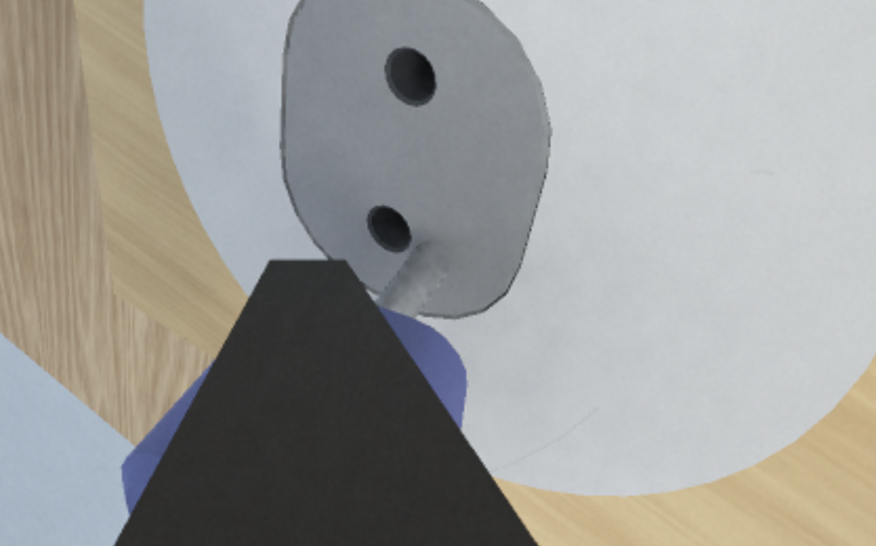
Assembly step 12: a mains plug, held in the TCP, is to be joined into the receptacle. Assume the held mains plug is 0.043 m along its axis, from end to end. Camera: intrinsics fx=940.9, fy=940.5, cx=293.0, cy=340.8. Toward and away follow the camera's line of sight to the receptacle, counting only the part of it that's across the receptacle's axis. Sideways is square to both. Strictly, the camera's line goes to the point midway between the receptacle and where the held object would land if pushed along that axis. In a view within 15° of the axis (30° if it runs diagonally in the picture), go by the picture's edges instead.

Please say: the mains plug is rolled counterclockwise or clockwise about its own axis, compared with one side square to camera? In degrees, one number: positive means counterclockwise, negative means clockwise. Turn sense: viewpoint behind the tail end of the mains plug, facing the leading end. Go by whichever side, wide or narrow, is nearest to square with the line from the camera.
22
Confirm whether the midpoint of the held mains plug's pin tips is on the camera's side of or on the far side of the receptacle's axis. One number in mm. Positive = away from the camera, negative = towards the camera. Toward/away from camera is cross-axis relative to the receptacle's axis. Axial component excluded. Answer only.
12.7
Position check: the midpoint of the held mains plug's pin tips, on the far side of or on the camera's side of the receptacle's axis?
Far side
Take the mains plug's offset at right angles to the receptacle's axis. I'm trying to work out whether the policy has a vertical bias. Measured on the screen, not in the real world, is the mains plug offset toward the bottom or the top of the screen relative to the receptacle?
Bottom
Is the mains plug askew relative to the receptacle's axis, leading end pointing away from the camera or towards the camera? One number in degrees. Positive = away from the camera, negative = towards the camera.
5
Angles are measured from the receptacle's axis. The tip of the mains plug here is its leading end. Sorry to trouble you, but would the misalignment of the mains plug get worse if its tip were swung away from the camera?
Yes
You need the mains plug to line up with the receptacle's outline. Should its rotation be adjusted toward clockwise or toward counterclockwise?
It should be adjusted toward clockwise.
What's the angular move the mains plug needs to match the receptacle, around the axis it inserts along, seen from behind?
5 degrees clockwise
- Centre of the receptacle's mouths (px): (398,158)
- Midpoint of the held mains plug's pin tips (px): (429,320)
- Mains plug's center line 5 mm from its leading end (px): (411,346)
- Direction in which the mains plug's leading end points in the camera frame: [0.50, -0.60, 0.62]
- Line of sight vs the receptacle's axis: 44 degrees
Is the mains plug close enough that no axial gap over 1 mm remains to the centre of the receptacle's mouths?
Yes
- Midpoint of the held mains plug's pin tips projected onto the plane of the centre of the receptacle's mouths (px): (431,318)
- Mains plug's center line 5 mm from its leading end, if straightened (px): (405,343)
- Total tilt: 9 degrees
